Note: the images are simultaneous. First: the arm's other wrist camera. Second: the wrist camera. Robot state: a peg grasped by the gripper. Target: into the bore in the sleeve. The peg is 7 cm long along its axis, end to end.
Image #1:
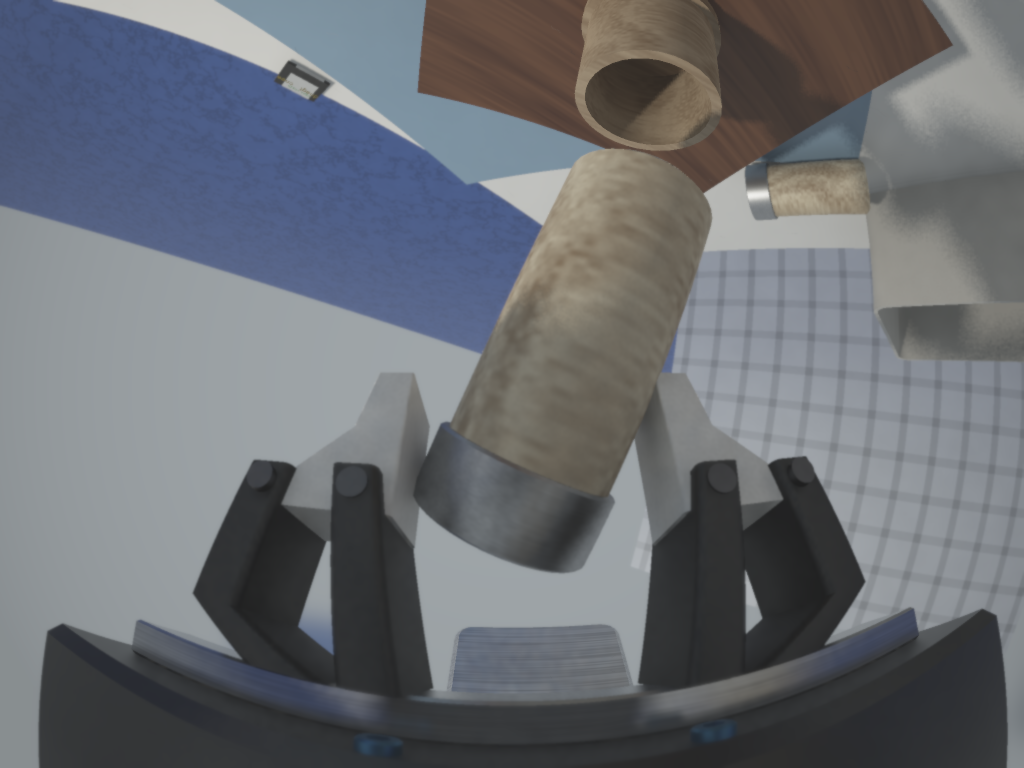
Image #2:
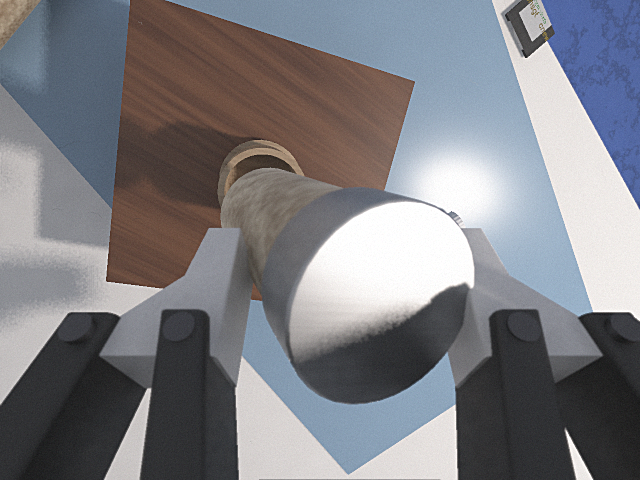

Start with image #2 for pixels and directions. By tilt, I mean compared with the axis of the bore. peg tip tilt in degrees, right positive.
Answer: -12.6
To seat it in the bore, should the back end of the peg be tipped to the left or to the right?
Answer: left
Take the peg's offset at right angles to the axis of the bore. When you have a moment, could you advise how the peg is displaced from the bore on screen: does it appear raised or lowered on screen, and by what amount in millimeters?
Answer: Lowered, 1.9 mm
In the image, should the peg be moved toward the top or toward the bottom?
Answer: Top
